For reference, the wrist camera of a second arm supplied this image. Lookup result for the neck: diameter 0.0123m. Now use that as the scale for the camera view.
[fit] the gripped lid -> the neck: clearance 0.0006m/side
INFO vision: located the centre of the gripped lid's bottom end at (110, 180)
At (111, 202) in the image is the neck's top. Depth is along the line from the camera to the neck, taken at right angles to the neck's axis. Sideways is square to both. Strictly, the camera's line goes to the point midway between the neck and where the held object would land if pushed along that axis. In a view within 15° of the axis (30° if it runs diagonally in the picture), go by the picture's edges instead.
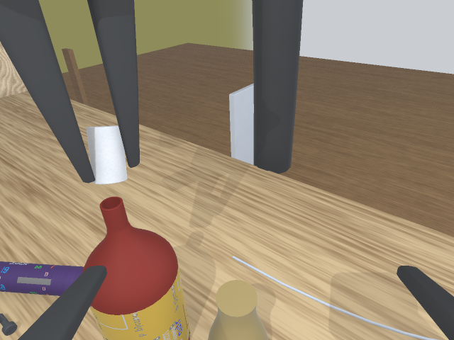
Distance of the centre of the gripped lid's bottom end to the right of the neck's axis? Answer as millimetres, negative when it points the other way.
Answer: +2.8
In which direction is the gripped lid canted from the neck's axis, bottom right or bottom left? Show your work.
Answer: Bottom at (110, 180)
20 mm back along its center line: (106, 144)
If it were straight, that would be at (101, 148)
The difference has a component of 6.6 px right
At about 2.01 px/mm, that's 6.6 / 2.01 = 3.3 mm
Its back end leans asin(3.3 / 20) = 9° that way, so its bottom points left
Answer: left
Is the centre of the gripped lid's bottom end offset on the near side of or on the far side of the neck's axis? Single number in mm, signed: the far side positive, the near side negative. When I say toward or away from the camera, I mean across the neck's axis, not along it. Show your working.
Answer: Bottom at (110, 180), neck at (111, 202)
Gap along the axis ≈ 10.6 mm
Pushed straight on, it lands at (114, 196)
Its miss has a component of 5.6 px to the far side
Scale that way ≈ 1.0 px/mm
Offset = 5.6 / 1.0 = 5.6 mm
Answer: +5.6
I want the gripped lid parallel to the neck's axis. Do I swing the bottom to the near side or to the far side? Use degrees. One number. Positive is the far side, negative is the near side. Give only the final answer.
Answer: +20
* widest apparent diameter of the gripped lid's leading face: 35 px
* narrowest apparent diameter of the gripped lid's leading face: 6 px
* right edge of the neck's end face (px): (122, 199)
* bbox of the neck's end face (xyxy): [99, 196, 122, 210]
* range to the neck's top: 18.3 cm
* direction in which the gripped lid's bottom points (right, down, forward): [0.04, 0.98, 0.18]
